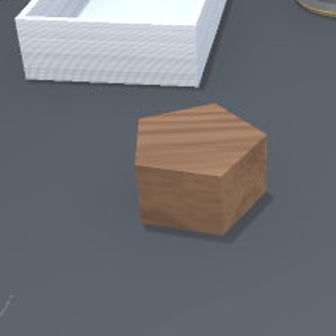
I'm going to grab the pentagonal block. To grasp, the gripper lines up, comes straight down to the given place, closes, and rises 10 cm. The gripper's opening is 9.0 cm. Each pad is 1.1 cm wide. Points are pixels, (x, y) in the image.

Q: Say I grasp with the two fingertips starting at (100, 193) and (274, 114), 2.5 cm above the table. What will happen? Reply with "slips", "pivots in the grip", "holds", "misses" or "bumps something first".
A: holds
